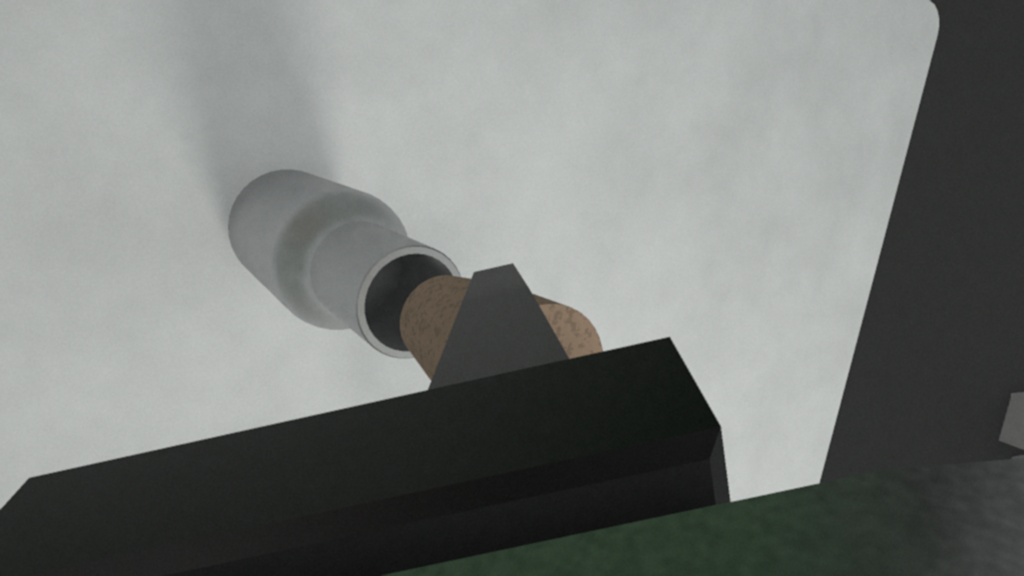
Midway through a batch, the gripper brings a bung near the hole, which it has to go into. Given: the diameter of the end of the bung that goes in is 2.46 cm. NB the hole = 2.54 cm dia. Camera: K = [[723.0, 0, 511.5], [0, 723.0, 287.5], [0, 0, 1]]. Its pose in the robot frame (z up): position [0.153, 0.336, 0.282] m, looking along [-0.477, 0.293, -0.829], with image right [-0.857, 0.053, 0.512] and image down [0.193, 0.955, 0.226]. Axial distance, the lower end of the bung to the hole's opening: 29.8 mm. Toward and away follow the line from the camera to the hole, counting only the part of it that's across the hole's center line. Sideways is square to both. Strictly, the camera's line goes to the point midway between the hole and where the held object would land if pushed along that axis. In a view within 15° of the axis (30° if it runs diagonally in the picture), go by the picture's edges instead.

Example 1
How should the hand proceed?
Move the bung 8 mm away from the viewer. Then slide it straight in.

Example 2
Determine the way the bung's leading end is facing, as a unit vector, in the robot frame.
[0.00, 0.00, -1.00]

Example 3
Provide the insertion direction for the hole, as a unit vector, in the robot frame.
[0.00, 0.00, -1.00]

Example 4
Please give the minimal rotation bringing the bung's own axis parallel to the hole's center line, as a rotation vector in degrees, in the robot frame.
[0, 0, 0]

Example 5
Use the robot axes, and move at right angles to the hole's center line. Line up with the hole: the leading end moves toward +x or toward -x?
-x

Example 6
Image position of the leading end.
(441, 319)

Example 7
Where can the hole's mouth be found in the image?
(412, 303)

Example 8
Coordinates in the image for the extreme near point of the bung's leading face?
(407, 298)

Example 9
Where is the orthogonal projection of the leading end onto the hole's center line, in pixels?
(467, 336)

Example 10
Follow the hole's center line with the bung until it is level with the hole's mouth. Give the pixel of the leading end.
(389, 287)
